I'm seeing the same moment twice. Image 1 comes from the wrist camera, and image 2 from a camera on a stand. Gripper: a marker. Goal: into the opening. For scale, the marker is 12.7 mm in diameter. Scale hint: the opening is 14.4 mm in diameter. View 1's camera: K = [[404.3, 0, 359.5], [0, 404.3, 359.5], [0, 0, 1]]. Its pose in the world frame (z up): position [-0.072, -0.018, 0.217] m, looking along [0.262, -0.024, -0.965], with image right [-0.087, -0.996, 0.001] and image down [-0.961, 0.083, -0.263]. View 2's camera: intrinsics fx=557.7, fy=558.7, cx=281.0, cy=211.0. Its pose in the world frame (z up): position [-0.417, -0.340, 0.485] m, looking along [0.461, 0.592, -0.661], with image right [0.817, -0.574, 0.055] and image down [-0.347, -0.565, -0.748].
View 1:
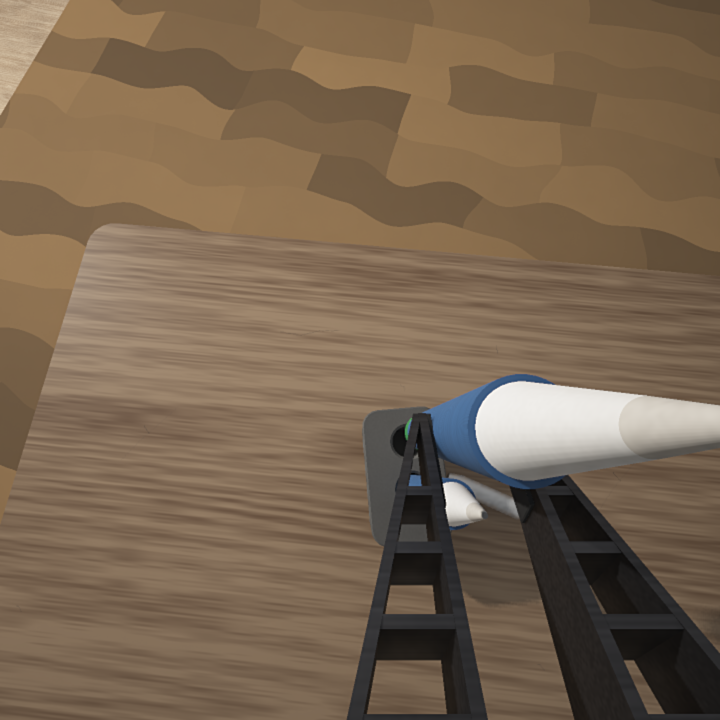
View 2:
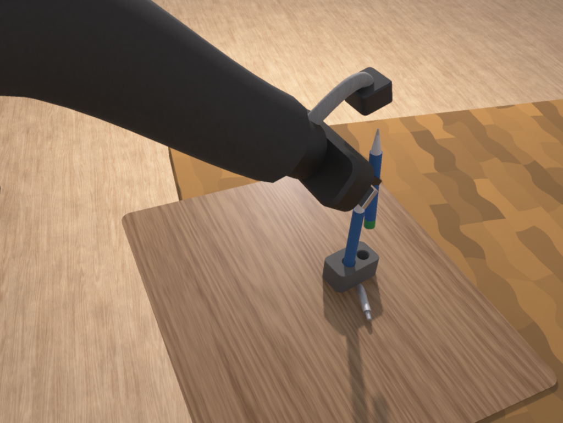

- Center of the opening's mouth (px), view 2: (362, 254)
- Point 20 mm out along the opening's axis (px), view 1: (413, 438)
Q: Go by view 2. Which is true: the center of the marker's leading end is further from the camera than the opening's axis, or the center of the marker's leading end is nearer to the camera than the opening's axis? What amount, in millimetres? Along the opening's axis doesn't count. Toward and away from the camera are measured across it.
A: 0 mm
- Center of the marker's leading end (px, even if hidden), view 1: (422, 432)
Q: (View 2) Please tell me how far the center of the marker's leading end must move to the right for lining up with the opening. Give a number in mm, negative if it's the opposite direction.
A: 0
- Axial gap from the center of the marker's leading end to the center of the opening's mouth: 45 mm
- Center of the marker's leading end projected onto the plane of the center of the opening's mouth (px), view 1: (407, 441)
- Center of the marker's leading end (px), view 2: (369, 226)
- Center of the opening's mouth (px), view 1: (408, 441)
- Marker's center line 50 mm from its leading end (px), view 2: (372, 191)
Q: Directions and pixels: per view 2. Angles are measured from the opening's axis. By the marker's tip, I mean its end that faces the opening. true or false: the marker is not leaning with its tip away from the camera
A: false
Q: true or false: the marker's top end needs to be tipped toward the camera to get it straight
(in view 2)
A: false
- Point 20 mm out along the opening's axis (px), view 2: (365, 242)
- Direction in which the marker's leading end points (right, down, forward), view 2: [0.04, 0.74, 0.67]
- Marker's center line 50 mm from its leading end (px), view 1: (447, 431)
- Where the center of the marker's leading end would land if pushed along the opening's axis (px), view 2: (363, 254)
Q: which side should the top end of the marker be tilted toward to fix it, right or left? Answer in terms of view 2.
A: right
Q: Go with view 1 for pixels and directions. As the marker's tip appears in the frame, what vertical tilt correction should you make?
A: Tip tilted down
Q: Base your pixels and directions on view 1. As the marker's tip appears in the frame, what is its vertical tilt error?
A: Tip tilted up
